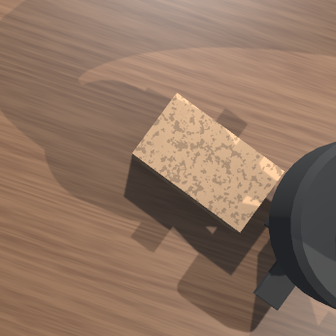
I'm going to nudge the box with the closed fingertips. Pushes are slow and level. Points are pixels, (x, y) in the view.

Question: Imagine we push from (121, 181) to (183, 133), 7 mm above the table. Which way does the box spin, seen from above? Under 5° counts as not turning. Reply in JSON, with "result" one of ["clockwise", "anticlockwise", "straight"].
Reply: {"result": "clockwise"}
